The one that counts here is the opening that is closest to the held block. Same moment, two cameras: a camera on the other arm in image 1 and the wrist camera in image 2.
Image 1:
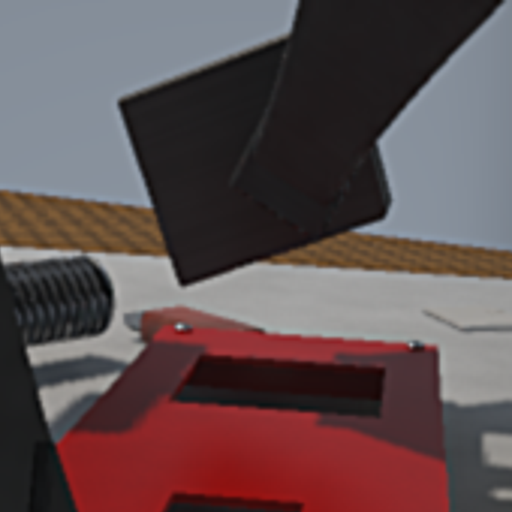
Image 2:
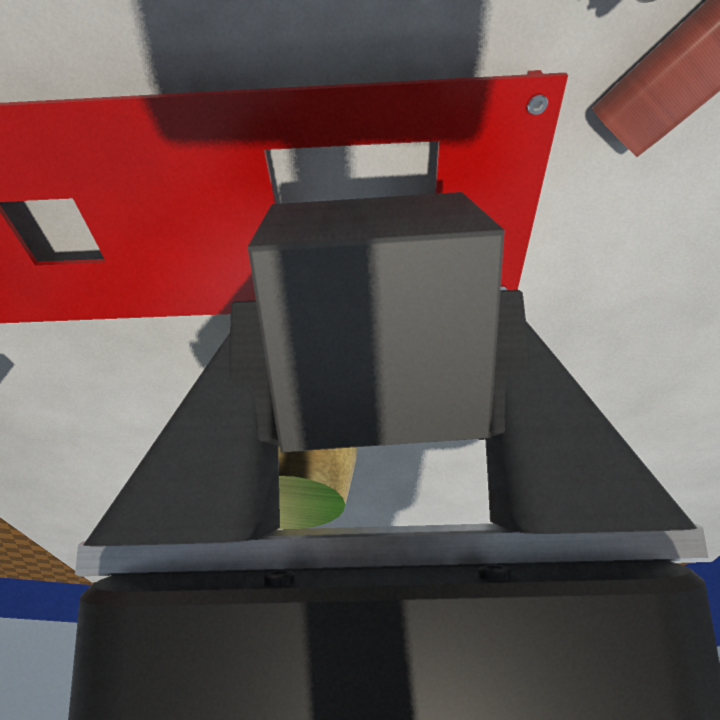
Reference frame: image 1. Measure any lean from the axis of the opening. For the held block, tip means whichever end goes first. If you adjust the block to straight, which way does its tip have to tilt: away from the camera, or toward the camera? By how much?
Away from the camera, 5 degrees
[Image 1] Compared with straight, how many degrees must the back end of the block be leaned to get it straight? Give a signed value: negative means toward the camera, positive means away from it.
-5°
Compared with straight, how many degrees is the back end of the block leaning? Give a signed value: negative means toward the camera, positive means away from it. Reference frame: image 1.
+5°
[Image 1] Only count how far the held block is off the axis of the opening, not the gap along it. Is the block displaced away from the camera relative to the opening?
Yes
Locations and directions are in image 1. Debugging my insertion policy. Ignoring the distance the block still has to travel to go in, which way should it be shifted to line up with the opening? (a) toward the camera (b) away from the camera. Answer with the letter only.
a
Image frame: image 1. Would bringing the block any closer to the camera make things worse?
No
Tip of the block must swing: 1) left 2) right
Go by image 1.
1
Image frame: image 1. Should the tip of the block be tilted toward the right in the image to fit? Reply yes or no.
no
